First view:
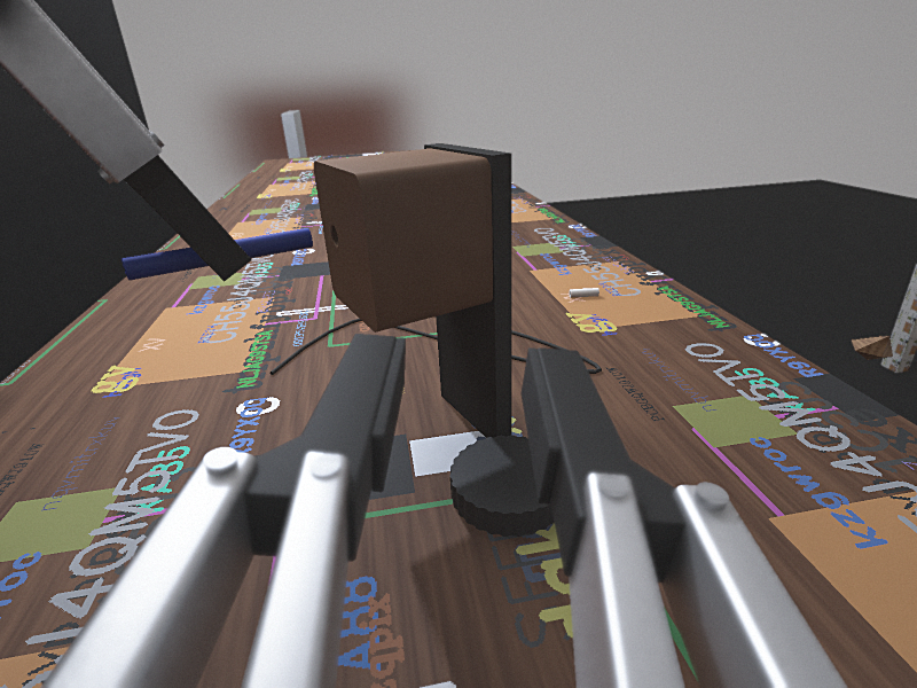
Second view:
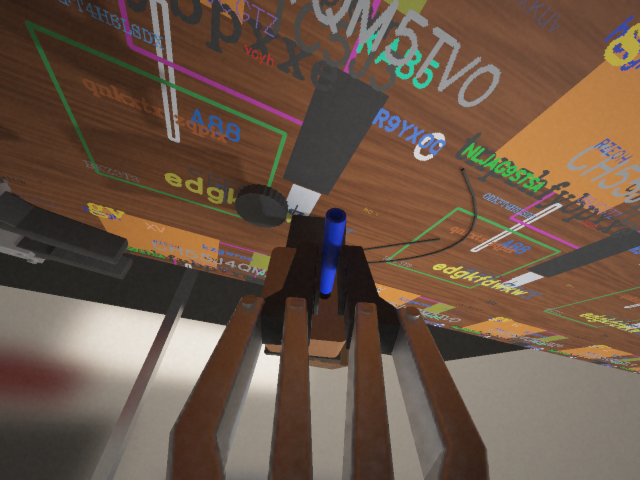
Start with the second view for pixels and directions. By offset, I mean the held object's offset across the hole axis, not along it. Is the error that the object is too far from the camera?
No
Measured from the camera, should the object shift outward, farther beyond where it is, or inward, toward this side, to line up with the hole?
Outward
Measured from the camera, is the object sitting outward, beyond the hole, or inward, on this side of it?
Inward
